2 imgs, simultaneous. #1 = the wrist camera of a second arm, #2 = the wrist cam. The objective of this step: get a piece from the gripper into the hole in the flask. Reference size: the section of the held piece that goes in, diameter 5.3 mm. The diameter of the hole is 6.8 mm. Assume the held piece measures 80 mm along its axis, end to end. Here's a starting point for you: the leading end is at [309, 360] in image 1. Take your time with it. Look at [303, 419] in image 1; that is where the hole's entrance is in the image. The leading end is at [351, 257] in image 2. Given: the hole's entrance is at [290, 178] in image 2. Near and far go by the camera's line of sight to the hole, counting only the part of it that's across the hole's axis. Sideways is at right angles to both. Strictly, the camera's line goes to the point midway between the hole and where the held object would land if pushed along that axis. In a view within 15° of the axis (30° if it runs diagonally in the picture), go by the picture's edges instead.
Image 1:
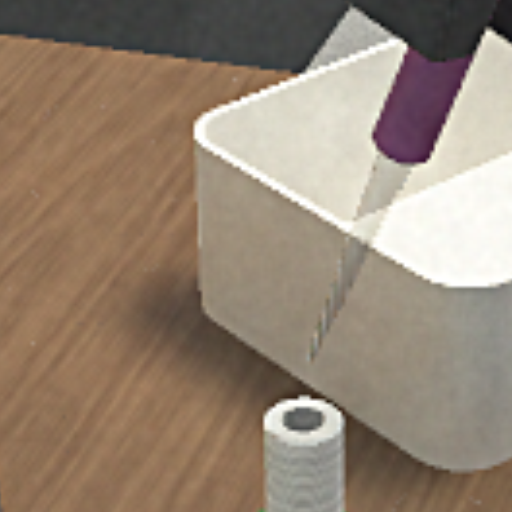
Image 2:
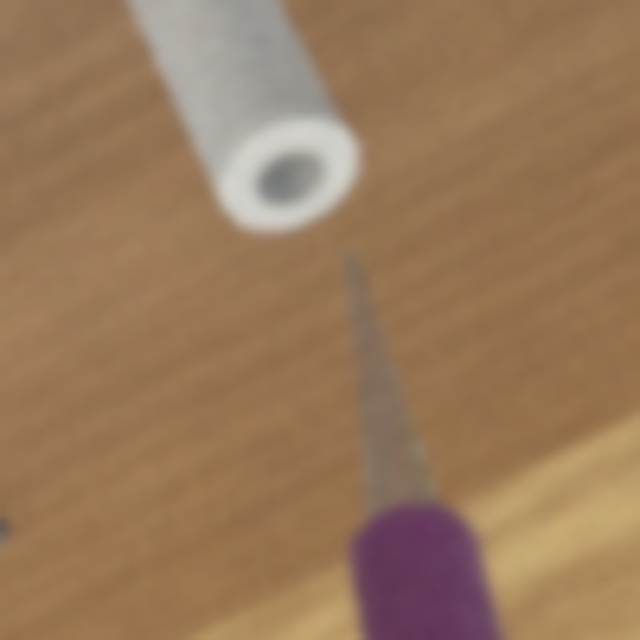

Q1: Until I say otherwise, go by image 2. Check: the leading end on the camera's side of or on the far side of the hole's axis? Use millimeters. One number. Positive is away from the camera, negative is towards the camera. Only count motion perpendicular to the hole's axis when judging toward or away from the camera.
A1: -1.7
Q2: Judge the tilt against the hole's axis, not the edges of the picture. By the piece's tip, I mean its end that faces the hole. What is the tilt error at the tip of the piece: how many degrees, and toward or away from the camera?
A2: 19° away from the camera
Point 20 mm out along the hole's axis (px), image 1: [302, 310]
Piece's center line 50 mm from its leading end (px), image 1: [432, 72]
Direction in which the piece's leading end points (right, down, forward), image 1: [-0.30, 0.77, 0.56]
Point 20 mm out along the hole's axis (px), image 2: [373, 343]
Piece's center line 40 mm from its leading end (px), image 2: [417, 573]
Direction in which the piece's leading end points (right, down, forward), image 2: [0.00, -0.50, 0.87]
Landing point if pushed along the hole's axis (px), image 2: [301, 158]
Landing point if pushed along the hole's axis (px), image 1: [310, 427]
